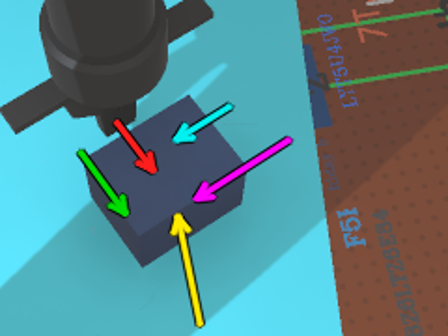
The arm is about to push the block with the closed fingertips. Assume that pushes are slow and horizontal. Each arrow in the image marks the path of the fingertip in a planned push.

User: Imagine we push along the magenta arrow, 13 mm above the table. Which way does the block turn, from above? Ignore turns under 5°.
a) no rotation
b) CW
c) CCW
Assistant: b

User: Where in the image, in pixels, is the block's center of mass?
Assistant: (165, 182)

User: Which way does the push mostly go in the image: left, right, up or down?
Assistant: left

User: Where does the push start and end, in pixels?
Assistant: From (288, 140) to (196, 198)
